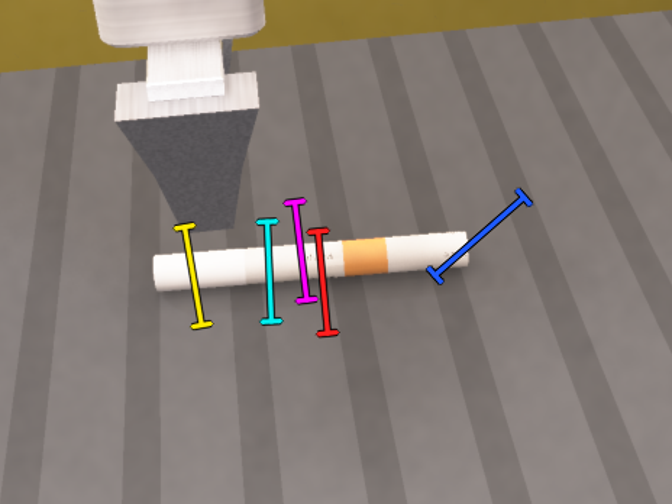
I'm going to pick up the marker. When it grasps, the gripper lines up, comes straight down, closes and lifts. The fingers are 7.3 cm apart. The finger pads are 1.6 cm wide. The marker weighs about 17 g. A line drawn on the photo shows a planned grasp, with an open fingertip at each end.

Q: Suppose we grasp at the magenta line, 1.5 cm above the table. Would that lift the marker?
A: No.
